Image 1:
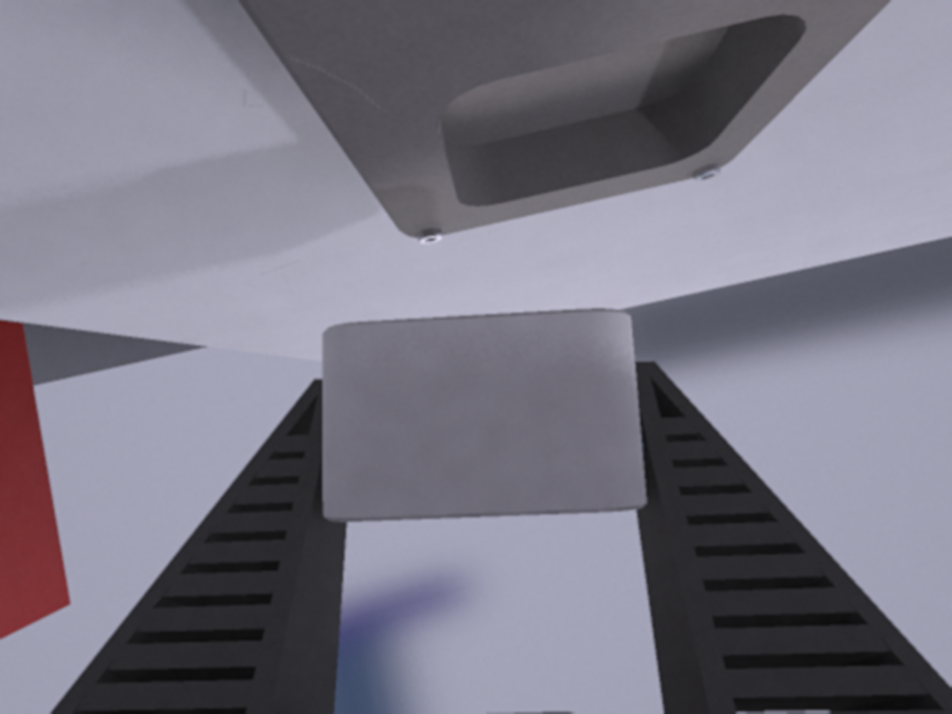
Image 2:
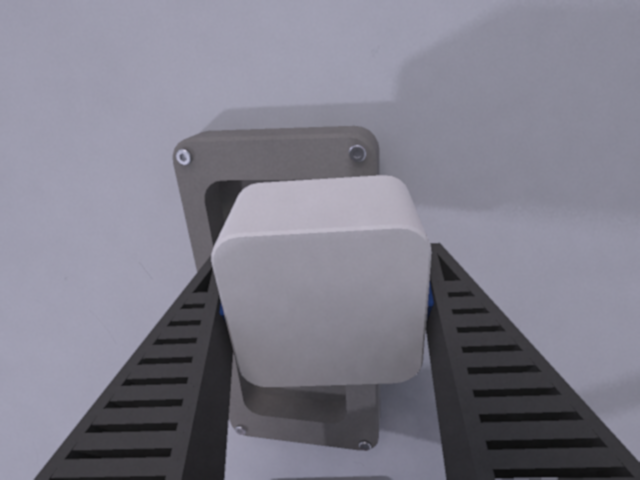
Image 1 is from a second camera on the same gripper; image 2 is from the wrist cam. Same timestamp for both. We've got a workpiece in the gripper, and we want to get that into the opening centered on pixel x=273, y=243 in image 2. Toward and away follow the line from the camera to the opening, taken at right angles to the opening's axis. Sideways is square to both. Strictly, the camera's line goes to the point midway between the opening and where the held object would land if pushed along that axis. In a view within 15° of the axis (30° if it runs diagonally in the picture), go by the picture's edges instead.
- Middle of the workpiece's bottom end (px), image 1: [481, 342]
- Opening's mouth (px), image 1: [598, 134]
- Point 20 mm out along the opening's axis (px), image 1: [629, 268]
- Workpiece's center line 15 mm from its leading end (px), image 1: [485, 436]
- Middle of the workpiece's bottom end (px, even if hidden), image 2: [326, 253]
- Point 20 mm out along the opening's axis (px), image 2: [253, 273]
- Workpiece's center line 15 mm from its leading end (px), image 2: [325, 289]
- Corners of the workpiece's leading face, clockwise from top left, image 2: [235, 185], [408, 175], [403, 310], [260, 316]
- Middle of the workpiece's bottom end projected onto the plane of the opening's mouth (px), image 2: [340, 217]
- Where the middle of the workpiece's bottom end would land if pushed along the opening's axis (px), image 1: [448, 192]
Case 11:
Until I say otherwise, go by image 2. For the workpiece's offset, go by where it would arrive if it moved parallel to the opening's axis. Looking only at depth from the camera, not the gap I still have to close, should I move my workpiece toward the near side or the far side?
Toward the far side.
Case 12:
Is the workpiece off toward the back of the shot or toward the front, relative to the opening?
Toward the front
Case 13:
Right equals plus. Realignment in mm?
-15.0 mm
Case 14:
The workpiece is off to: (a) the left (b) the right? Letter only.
b
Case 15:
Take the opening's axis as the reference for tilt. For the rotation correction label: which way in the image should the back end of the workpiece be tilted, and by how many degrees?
Left, 11°
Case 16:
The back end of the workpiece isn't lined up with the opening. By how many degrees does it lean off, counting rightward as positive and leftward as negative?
+11°
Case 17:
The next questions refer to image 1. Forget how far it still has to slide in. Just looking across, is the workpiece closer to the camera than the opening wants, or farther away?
farther away
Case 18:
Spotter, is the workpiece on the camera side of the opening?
No
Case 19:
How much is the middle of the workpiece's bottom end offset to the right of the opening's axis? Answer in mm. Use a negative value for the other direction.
-24.0
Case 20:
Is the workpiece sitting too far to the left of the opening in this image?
Yes
